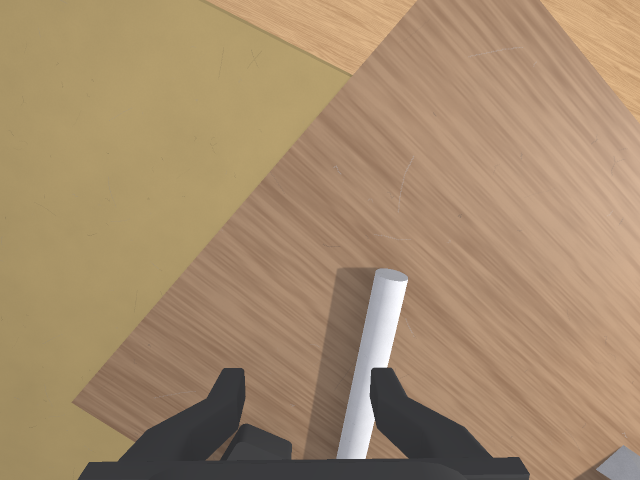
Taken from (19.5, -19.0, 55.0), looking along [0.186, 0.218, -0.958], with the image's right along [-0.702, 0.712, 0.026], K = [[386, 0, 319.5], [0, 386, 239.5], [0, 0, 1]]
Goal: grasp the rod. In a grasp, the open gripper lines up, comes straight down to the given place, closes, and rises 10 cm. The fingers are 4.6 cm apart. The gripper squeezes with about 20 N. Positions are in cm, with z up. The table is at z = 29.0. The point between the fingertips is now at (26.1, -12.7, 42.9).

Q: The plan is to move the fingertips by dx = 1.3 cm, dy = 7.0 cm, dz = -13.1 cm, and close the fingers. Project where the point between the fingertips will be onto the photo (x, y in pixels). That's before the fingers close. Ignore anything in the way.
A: (365, 336)

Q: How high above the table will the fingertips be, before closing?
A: 0.8 cm

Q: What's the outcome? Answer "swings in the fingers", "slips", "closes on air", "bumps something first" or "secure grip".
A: secure grip

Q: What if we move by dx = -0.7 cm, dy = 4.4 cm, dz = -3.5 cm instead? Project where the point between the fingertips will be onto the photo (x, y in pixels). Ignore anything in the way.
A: (384, 381)

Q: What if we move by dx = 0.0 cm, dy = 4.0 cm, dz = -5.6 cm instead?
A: (362, 360)

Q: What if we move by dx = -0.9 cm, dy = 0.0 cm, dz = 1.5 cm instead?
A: (328, 395)

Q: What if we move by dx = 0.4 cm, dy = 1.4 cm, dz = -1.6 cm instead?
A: (325, 384)
